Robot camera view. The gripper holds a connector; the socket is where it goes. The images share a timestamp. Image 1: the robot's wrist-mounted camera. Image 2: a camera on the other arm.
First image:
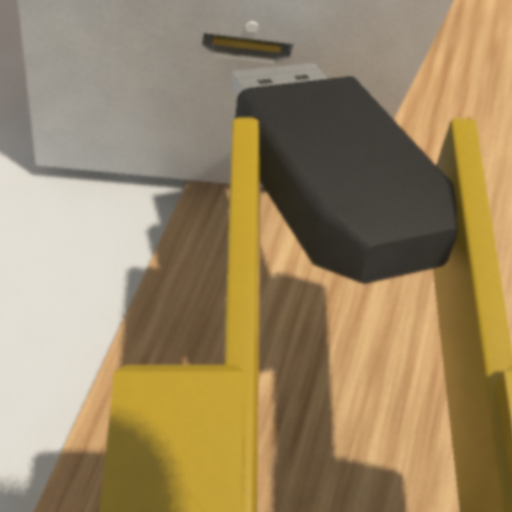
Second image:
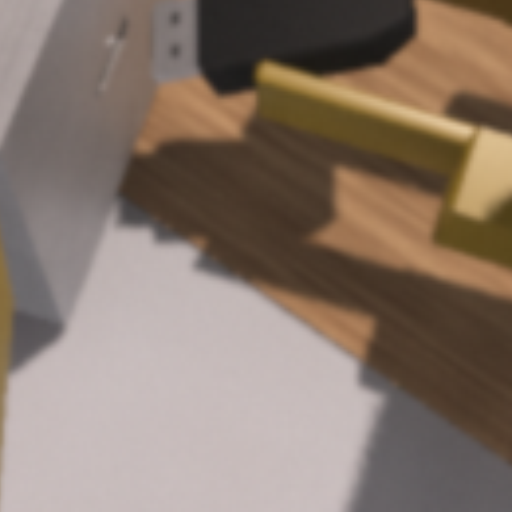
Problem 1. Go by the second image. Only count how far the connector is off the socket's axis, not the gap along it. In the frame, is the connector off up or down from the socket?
up
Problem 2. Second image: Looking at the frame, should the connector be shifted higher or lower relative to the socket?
Lower
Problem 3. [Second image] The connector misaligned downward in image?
No
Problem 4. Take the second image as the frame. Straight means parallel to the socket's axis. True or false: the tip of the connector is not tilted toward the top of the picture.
True
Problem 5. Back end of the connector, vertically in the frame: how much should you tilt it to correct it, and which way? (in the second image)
26.0°, down
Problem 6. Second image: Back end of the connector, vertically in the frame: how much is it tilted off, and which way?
26.0°, up
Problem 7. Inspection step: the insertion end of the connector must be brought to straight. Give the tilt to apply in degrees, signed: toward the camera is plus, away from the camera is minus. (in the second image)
10.2°
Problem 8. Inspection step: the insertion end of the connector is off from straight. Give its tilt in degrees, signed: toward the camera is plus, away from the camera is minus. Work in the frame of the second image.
-10.2°
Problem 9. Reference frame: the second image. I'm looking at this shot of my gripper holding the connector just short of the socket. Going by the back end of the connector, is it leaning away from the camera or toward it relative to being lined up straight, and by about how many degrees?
Toward the camera, 10.2°
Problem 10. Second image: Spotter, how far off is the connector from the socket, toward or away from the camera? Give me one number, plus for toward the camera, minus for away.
-0.7 mm
